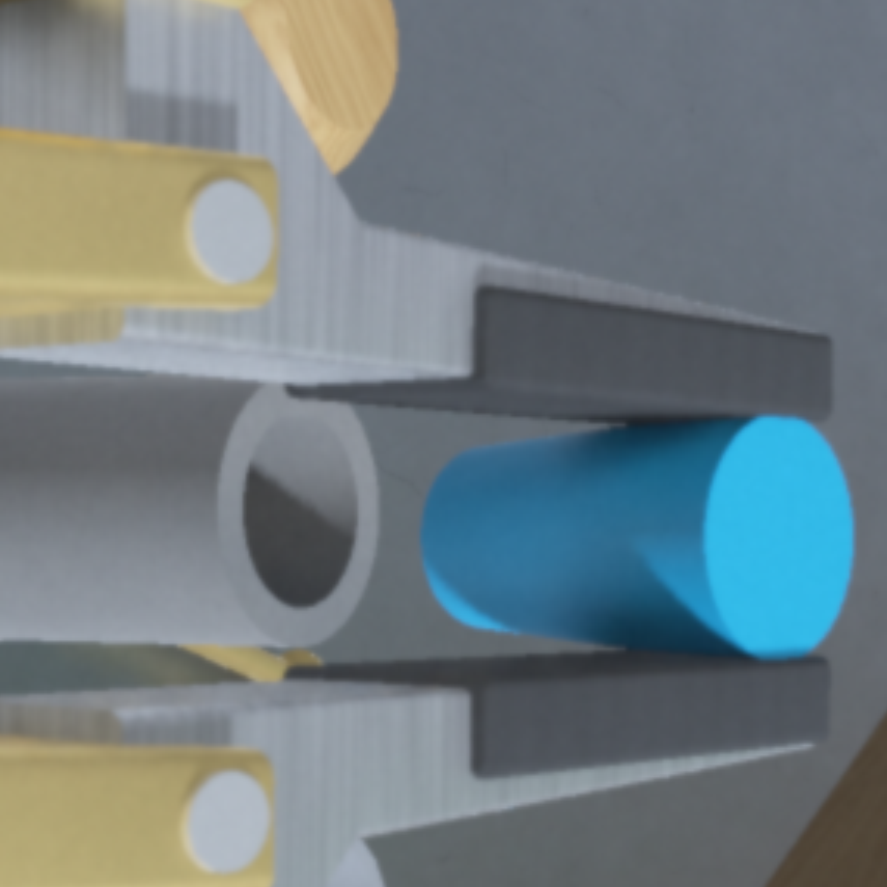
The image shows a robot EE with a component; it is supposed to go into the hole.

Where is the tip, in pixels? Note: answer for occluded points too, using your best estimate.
(486, 536)

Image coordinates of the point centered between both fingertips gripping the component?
(733, 538)

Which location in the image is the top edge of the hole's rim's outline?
(302, 412)

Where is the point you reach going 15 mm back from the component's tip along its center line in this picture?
(657, 537)

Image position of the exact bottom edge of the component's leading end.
(486, 627)

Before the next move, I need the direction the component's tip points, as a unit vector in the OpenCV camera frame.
[-0.84, -0.01, 0.54]

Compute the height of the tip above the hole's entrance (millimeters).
21.3

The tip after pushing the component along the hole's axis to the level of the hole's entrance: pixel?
(222, 534)

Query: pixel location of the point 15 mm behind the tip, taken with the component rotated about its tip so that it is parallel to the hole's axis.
(686, 538)

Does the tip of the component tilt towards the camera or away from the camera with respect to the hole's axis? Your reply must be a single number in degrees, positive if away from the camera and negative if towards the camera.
+13.7

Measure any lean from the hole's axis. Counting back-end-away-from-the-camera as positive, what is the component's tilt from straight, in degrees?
-13.7 degrees

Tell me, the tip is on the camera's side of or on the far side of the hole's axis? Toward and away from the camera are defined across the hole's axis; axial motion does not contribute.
camera's side

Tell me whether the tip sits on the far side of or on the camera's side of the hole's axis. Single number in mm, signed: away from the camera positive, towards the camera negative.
-9.7
